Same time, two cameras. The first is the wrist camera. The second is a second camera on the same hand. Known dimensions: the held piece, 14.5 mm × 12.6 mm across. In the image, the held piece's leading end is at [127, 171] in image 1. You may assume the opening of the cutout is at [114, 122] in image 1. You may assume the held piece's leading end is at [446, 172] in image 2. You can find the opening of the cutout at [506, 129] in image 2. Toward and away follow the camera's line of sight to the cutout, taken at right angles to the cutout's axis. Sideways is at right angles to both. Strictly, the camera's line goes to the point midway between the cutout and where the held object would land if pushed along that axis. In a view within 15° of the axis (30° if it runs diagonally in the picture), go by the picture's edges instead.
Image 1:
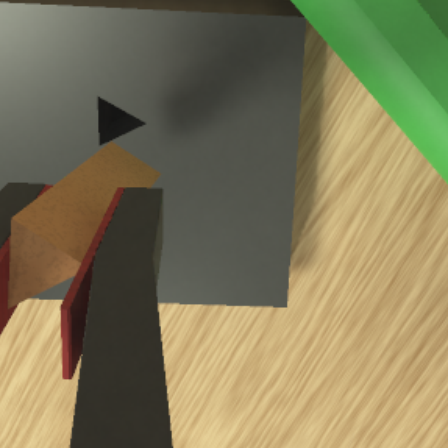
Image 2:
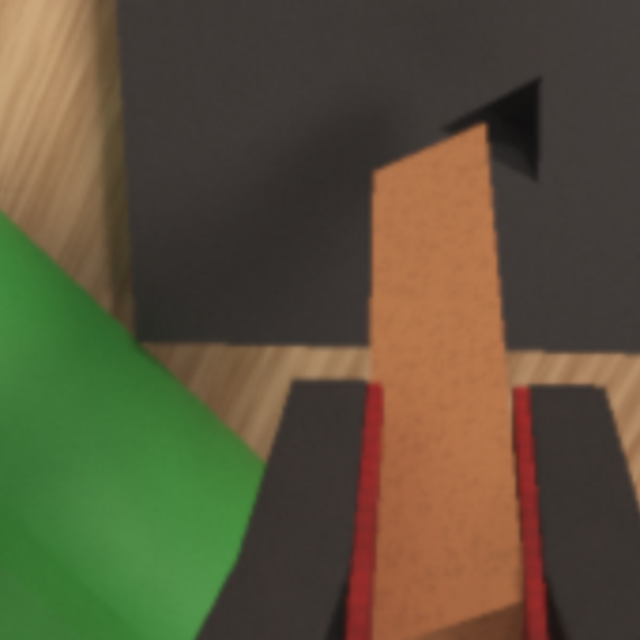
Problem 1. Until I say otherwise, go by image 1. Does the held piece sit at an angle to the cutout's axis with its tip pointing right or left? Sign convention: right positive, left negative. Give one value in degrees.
8

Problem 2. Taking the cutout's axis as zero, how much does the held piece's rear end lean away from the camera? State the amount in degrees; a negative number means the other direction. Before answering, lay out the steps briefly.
If it were straight, the held piece would be seen about 33° from end-on
It's seen about 20° from end-on
Its rear end leans 33 - 20 = 13° closer to the camera, so its tip points farther from the camera
Final answer: -13

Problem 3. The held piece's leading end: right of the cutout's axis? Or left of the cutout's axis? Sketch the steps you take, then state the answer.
Tip at [127, 171], cutout at [114, 122]
Gap along the axis ≈ 19.2 mm
Pushed straight in, it lands at [142, 134]
Its miss has a component of 30.7 px right
Scale that way ≈ 3.74 px/mm
Offset = 30.7 / 3.74 = 8.2 mm
Final answer: Right
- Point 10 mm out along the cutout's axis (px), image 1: [105, 140]
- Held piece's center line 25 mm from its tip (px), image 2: [455, 345]
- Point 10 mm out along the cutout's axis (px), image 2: [509, 164]
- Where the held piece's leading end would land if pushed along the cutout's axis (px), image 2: [447, 105]

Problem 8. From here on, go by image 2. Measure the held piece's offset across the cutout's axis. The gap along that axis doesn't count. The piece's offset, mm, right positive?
-7.4 mm
